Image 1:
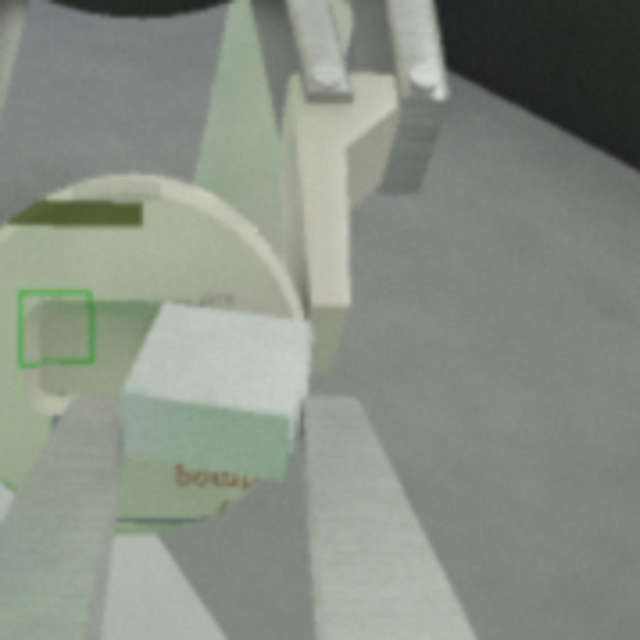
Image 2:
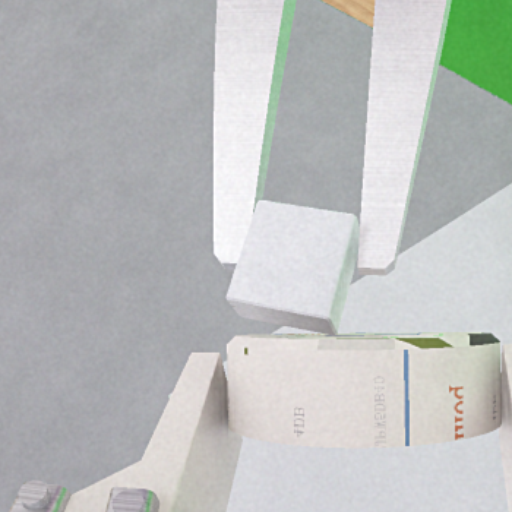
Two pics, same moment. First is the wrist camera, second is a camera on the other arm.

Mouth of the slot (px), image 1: (119, 359)
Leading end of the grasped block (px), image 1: (235, 343)
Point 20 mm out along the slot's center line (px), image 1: (107, 400)
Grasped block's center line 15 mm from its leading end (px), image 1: (212, 411)
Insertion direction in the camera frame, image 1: [-0.04, -0.15, 0.99]
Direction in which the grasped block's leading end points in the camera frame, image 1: [0.17, -0.46, 0.87]
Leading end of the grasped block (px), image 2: (281, 318)
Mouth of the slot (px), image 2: (367, 335)
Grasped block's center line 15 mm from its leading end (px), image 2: (303, 242)
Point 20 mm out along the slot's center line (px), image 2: (366, 223)
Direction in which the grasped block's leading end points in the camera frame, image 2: [-0.21, 0.84, -0.50]
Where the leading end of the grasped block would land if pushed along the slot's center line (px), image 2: (281, 336)
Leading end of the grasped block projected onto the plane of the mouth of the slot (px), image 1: (234, 338)
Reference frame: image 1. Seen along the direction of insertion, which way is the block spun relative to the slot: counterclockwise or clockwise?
It's spun clockwise.
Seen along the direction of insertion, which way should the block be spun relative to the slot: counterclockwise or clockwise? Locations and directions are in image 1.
It should be spun counterclockwise.
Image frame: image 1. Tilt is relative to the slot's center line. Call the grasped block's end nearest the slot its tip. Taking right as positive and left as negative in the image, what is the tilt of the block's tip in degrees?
12.1°
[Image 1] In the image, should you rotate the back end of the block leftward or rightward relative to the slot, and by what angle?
Rightward, 12.1°
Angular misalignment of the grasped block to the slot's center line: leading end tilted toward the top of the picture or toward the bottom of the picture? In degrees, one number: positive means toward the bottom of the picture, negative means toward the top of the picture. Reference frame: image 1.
-19.2
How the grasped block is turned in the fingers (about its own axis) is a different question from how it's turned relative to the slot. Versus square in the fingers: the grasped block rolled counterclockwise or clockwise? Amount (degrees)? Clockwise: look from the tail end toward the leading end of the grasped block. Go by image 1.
Clockwise, 3.3°
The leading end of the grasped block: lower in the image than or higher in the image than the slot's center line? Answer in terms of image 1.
Higher
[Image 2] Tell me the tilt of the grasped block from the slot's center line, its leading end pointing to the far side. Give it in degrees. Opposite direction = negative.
-17.8
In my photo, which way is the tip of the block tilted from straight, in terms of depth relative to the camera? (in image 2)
Toward the camera
